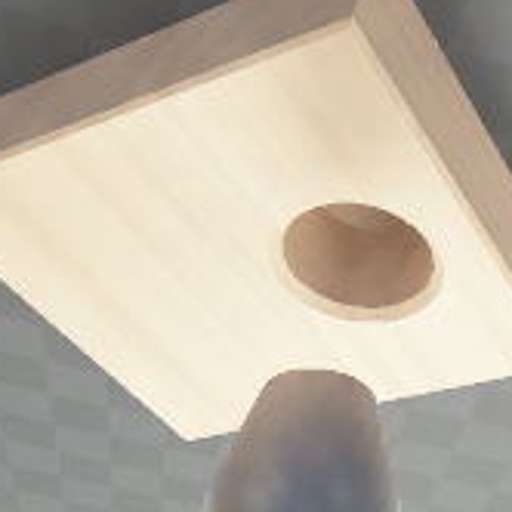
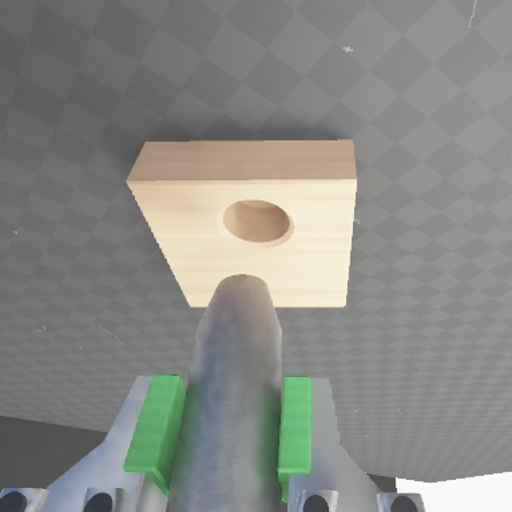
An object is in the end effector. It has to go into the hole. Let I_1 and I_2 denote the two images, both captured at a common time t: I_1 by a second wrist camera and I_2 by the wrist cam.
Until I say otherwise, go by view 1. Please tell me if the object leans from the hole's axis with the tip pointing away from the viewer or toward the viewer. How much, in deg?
Toward, 1.2°

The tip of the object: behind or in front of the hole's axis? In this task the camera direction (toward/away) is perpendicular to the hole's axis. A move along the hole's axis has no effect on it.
In front

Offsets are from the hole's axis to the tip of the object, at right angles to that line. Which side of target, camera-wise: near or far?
Near.
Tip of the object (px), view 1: (318, 400)
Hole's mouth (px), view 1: (355, 266)
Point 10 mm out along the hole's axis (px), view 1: (342, 319)
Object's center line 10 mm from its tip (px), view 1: (308, 475)
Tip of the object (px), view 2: (243, 289)
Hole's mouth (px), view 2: (255, 226)
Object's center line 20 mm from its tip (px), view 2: (237, 356)
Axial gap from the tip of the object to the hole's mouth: 23.8 mm
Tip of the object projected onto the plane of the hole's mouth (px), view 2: (252, 225)
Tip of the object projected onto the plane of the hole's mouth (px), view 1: (353, 261)
